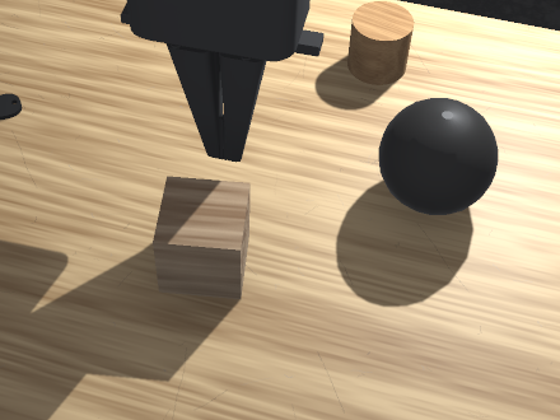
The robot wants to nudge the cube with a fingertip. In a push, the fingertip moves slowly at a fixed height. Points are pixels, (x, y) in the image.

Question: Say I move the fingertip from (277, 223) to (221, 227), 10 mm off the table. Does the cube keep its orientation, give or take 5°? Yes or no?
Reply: No
